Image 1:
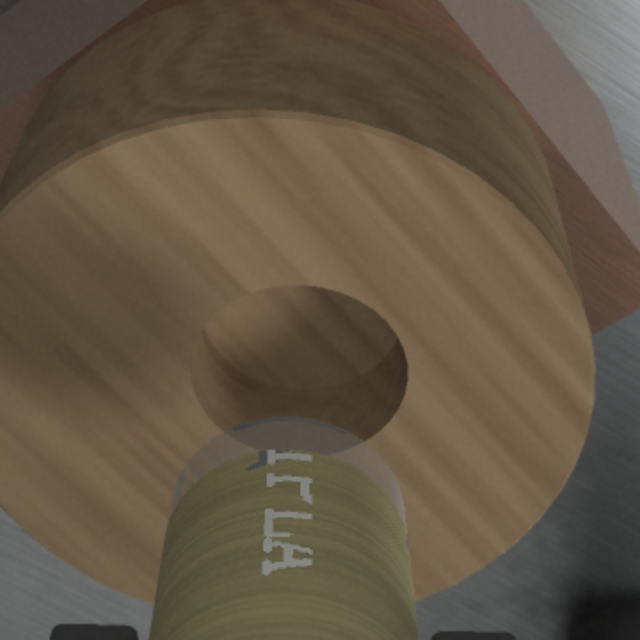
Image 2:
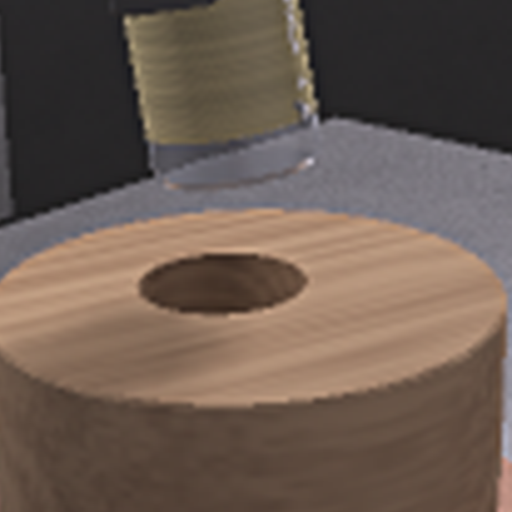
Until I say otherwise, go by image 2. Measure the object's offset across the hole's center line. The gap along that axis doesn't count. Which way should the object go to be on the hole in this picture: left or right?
left
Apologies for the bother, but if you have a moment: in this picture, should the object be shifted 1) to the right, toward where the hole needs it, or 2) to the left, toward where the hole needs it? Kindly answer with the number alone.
2
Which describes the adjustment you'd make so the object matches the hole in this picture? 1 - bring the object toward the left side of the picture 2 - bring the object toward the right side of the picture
1
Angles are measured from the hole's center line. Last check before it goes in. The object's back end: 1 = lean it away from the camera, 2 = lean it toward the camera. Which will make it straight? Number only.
2
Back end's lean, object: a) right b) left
b
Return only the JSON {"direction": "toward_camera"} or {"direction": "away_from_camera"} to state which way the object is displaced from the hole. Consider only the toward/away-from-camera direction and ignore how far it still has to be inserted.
{"direction": "toward_camera"}
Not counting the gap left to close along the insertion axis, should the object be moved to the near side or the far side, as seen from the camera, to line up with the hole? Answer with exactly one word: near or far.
far
